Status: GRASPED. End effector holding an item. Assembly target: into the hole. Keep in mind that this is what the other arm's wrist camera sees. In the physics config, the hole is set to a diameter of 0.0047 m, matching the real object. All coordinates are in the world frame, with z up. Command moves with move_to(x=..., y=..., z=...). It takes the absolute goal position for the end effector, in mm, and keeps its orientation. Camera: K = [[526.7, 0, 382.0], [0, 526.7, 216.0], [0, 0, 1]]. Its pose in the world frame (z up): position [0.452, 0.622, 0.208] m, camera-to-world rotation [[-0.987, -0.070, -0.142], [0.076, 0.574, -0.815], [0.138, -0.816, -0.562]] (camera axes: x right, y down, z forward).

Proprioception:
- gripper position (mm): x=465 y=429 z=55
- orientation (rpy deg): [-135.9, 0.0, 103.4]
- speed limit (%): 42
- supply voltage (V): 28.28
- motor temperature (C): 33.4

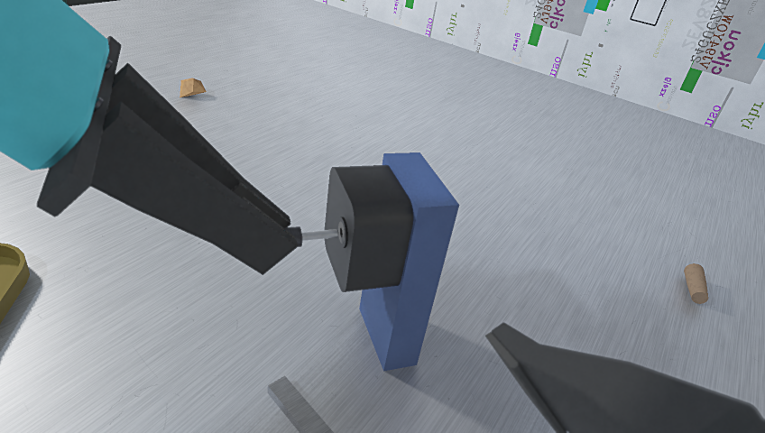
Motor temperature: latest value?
33.4 C
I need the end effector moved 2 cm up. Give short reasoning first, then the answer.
Now at x=465 y=429 z=55
Move by x=0 y=0 z=20
x: 465 + 0 = 465
y: 429 + 0 = 429
z: 55 + 20 = 75
Final answer: move_to(x=465, y=429, z=75)
